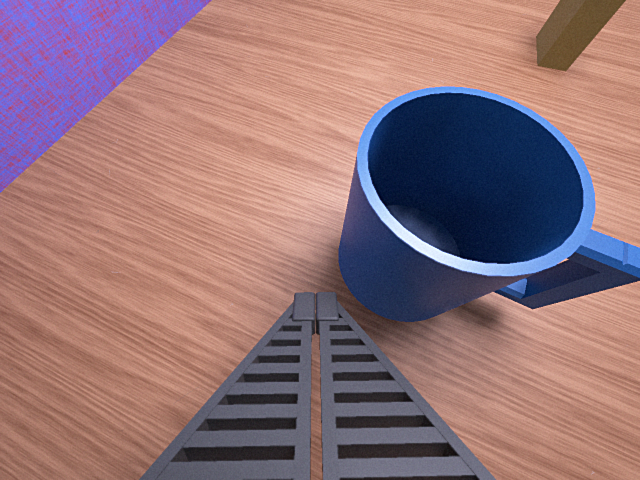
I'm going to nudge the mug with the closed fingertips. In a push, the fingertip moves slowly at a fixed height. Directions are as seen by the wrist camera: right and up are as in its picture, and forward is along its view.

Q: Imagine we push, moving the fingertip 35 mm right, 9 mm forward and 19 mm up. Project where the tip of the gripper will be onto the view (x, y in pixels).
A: [397, 251]

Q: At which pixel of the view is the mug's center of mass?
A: [433, 235]

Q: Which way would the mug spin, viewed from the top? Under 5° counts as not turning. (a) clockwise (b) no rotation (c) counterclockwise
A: b

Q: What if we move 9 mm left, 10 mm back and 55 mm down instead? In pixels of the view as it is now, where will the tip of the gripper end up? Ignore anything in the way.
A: [290, 460]

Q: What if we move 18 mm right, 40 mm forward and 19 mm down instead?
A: [350, 319]
